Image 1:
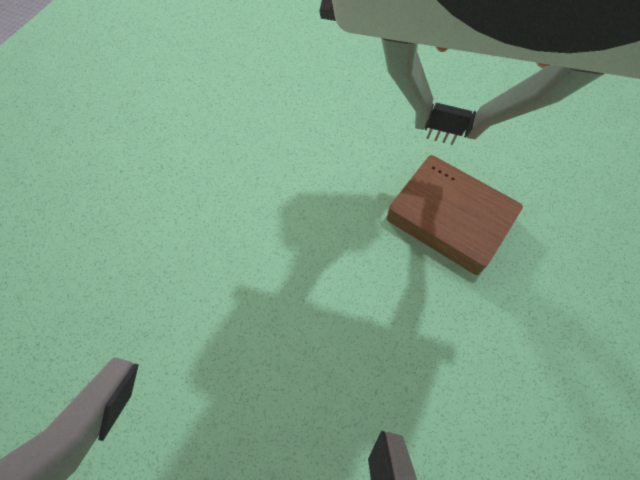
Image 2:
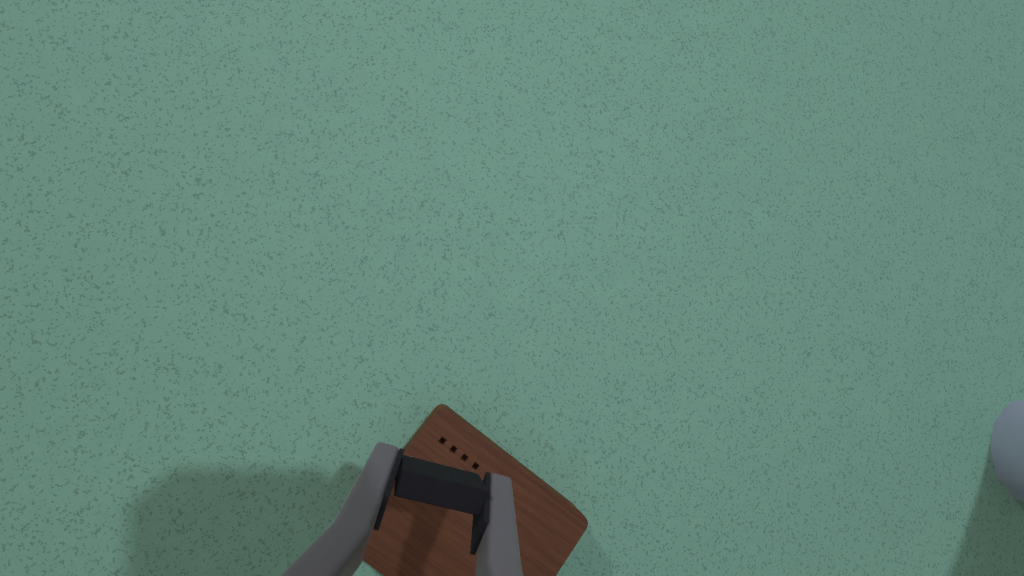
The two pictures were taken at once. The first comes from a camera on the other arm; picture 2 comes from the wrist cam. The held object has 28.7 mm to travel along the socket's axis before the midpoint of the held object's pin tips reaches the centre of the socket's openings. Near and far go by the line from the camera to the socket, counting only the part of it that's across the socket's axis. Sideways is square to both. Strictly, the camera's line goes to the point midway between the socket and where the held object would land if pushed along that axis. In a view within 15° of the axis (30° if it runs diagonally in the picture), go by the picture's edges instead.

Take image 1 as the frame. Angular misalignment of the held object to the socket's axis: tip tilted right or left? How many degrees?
Left, 2°
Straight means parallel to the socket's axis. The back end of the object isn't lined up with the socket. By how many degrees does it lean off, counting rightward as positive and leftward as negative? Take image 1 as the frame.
+2°
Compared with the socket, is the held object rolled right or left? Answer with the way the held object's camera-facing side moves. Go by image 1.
Right
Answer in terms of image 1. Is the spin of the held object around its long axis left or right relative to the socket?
Right
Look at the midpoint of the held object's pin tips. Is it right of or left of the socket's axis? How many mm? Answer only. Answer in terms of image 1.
Left, 10.3 mm
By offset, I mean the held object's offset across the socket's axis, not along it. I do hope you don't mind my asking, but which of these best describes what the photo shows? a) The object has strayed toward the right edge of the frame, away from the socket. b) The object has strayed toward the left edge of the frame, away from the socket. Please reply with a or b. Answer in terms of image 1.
b
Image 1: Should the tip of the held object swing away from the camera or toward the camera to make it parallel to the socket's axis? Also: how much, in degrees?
Away, 1°
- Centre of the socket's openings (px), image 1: (443, 173)
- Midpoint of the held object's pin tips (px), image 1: (439, 141)
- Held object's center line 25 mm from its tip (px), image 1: (452, 111)
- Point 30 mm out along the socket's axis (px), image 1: (456, 144)
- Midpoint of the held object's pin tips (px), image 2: (434, 465)
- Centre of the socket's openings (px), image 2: (459, 453)
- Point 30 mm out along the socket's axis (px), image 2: (467, 478)
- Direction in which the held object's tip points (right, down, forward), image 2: [-0.22, 0.11, 0.97]
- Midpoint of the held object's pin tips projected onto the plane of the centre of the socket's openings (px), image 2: (432, 443)
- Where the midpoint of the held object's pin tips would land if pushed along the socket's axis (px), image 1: (428, 169)
